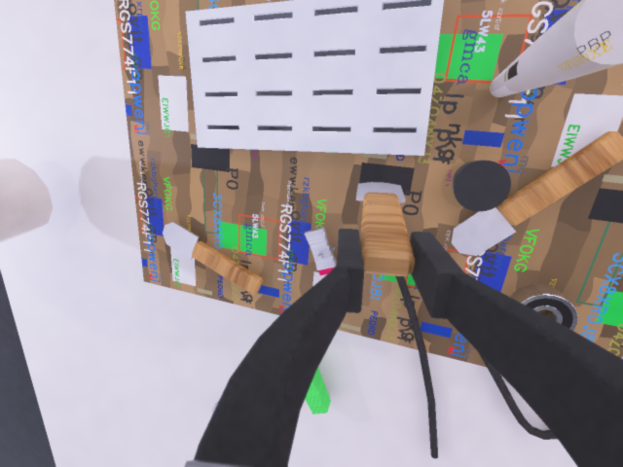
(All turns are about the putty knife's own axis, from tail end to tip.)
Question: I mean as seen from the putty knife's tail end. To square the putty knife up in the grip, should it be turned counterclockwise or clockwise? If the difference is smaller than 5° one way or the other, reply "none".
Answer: none
